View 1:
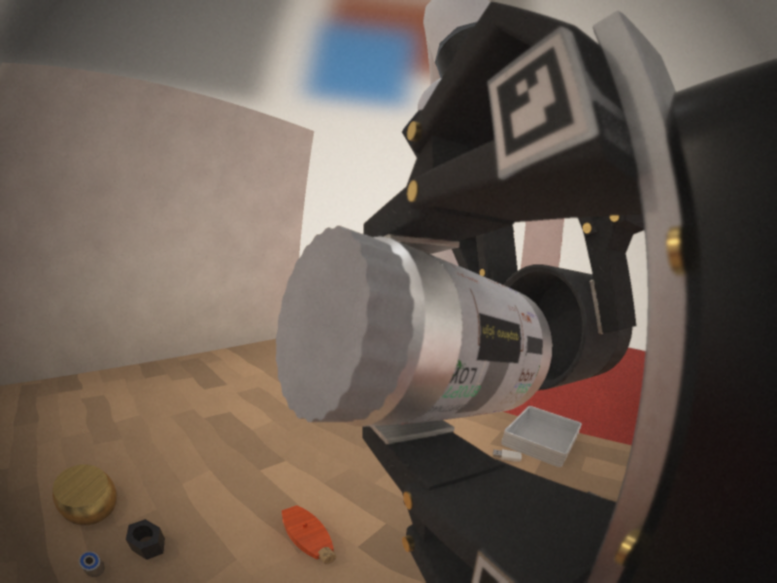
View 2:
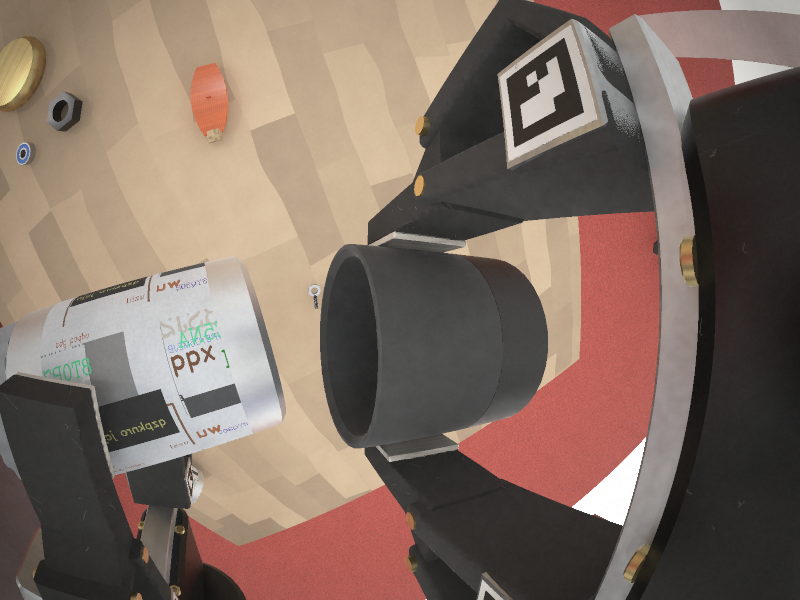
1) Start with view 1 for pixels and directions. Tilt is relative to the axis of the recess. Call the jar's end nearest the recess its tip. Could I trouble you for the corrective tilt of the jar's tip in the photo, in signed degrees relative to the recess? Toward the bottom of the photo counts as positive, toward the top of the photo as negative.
-7°

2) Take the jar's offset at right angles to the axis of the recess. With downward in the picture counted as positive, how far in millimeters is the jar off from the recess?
+10 mm

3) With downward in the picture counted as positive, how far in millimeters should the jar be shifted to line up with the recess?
-10 mm

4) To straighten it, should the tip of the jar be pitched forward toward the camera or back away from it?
The tip should be pitched forward toward the camera.
